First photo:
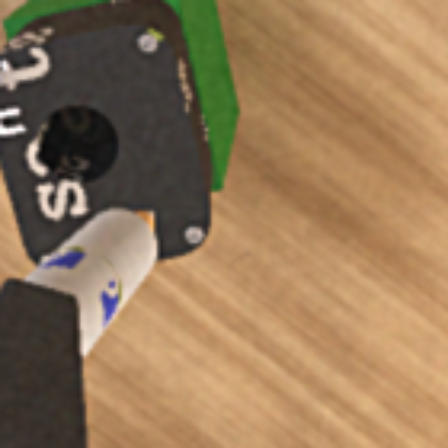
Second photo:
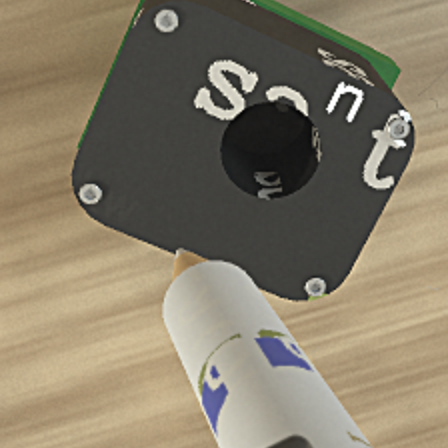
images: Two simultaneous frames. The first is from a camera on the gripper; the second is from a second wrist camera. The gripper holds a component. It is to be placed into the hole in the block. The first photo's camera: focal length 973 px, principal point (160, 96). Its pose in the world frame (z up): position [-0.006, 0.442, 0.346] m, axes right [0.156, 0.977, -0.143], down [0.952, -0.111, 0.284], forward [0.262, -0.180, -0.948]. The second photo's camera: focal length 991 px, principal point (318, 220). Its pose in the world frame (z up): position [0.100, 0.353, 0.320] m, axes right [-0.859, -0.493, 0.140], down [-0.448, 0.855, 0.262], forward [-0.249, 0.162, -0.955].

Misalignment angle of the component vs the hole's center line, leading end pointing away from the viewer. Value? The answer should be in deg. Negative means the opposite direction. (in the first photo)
5.2
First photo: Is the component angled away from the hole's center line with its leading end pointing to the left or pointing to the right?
Right
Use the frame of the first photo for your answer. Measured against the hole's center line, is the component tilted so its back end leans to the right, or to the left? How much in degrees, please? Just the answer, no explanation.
Left, 11.3°
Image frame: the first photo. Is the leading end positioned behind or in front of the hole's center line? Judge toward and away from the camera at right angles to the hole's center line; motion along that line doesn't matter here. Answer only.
Behind
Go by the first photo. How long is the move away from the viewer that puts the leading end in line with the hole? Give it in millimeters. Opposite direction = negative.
-1
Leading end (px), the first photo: (150, 214)
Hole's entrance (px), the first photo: (77, 144)
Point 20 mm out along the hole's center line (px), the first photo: (66, 172)
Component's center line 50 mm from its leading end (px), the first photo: (84, 284)
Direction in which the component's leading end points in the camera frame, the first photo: [0.22, -0.12, 0.97]
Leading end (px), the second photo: (180, 252)
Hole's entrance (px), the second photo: (270, 150)
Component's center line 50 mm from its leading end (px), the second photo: (249, 373)
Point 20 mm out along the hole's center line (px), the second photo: (277, 181)
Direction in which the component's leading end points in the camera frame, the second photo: [-0.31, -0.29, 0.91]
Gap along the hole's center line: 27 mm
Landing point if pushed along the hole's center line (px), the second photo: (184, 203)
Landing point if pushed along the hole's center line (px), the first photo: (156, 173)
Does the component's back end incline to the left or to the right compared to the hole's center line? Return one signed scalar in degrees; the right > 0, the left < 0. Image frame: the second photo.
12.3
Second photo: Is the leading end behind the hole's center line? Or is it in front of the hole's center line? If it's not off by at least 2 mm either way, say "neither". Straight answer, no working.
Behind
